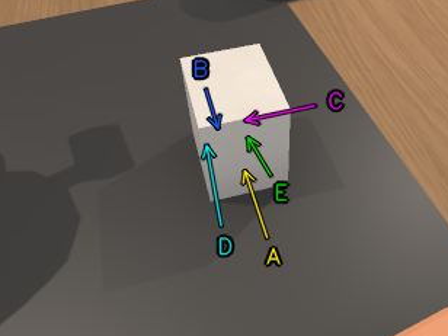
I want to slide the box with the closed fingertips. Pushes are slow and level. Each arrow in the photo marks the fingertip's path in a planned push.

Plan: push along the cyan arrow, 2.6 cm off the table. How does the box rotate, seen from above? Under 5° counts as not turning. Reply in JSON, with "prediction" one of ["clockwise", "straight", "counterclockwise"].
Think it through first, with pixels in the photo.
The push goes from (221, 226) to (206, 145).
In the photo, it goes mostly up.
The center of mass is at (235, 122). Projected to the push's height, it's at (235, 131).
The push's line passes left of the center of mass.
Pushing up, left of the center of mass, turns it clockwise.
Answer: {"prediction": "clockwise"}
